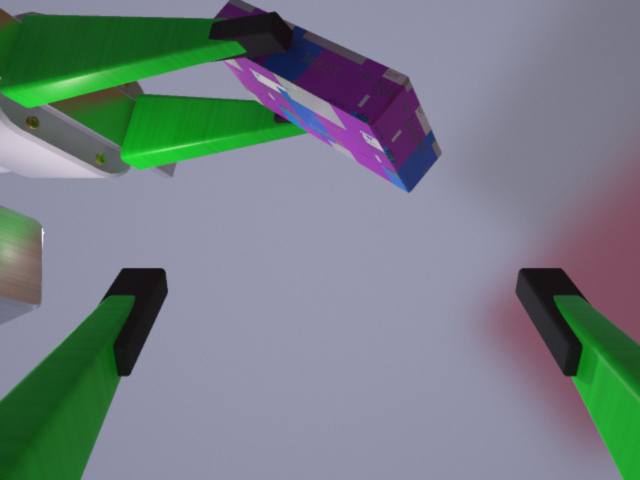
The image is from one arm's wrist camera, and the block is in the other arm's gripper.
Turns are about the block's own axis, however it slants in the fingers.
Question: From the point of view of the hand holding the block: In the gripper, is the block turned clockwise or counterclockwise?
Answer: counterclockwise
